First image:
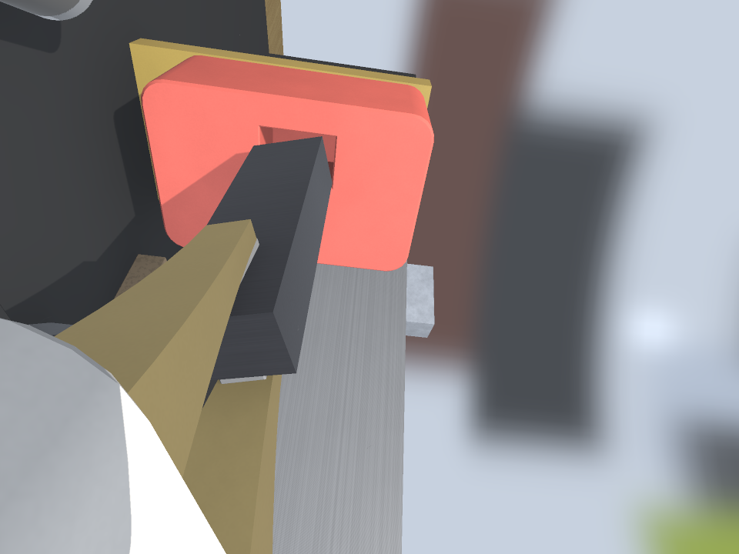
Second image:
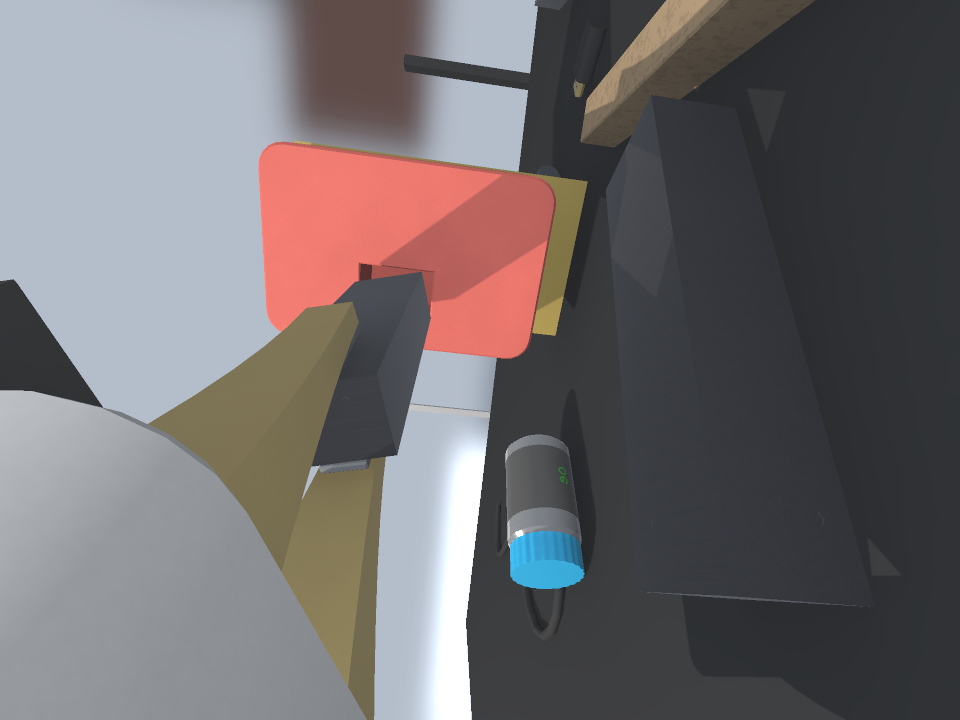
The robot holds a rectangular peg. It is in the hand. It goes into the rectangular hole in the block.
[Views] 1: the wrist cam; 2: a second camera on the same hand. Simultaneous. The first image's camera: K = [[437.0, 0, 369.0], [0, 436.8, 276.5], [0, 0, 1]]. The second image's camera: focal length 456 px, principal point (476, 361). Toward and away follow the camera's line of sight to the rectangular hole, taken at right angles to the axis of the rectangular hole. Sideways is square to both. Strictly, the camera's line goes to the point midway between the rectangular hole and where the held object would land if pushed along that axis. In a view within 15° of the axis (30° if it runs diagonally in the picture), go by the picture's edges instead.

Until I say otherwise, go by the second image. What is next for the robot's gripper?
Twist the rectangular peg 16° clockwise, as seen from its tail end. Then push it straight in.
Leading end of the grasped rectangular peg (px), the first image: (293, 164)
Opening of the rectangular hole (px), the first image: (296, 158)
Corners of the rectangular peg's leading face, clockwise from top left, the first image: (253, 145), (322, 136), (332, 182), (267, 190)
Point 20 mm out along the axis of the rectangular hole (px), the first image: (290, 176)
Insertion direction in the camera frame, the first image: [0.02, -0.61, 0.79]
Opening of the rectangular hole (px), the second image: (395, 294)
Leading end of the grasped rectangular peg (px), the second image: (393, 300)
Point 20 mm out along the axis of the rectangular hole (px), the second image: (389, 306)
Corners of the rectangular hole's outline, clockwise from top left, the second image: (360, 263), (433, 272), (429, 323), (358, 315)
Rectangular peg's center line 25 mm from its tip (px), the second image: (384, 315)
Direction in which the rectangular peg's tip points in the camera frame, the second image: [-0.02, -0.39, 0.92]
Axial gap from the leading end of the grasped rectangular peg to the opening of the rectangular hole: 8.2 mm
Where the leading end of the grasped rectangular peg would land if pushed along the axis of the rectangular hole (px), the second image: (395, 295)
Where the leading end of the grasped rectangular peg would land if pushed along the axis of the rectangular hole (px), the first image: (296, 157)
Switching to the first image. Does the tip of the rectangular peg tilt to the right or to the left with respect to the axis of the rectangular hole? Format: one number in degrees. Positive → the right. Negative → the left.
0
